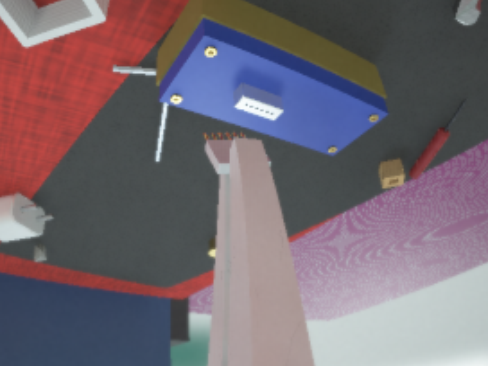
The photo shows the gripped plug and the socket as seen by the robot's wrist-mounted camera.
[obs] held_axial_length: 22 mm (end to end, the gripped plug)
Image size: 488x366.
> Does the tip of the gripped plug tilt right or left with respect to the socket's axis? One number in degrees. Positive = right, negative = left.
-16
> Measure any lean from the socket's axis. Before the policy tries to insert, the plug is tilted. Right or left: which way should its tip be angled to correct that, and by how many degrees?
Right, 16 degrees
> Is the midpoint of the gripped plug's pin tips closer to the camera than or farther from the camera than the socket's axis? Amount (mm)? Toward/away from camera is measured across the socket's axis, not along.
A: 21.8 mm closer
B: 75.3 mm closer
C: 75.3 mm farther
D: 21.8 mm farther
A
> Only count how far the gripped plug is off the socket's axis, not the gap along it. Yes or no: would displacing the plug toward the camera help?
No
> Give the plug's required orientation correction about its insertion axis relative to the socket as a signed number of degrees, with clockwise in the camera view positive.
18°
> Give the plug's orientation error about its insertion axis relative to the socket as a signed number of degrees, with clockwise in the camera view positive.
-18°
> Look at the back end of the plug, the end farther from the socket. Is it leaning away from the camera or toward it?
Toward it
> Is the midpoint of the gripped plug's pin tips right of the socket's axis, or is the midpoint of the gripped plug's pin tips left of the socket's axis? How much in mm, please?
14.1 mm left
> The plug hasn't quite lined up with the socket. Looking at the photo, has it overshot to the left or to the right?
It has overshot to the left.
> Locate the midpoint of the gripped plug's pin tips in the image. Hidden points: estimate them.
(223, 133)
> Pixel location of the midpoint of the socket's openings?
(259, 109)
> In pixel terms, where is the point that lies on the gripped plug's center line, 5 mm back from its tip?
(227, 140)
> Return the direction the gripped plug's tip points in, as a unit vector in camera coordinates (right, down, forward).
[-0.23, -0.53, 0.81]
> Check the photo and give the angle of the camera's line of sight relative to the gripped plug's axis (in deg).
32
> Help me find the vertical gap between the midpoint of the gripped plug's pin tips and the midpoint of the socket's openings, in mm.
26.0
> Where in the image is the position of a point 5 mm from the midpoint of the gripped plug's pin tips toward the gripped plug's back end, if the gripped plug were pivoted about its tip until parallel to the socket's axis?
(224, 145)
